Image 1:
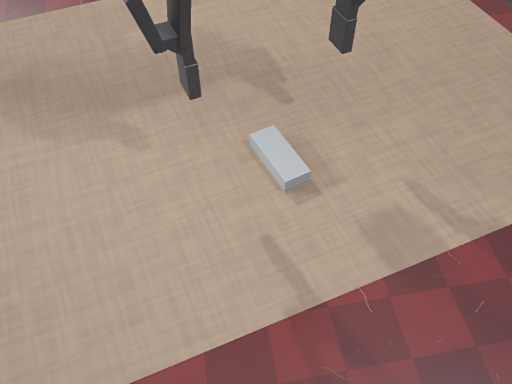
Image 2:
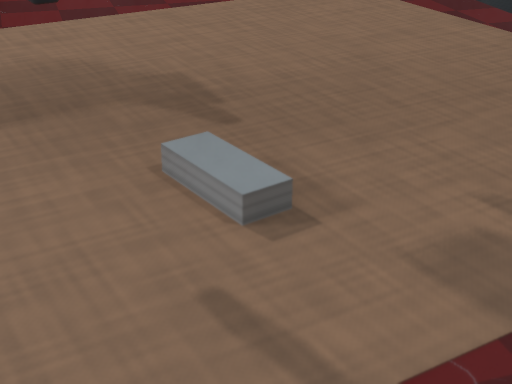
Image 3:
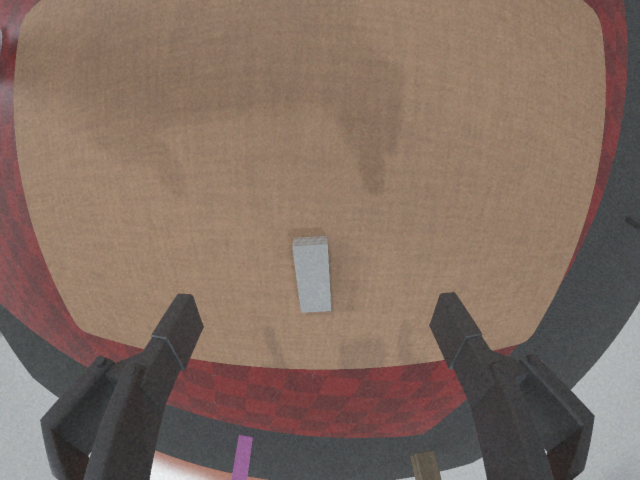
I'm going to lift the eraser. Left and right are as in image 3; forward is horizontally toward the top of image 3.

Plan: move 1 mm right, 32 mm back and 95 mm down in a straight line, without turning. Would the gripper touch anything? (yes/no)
yes
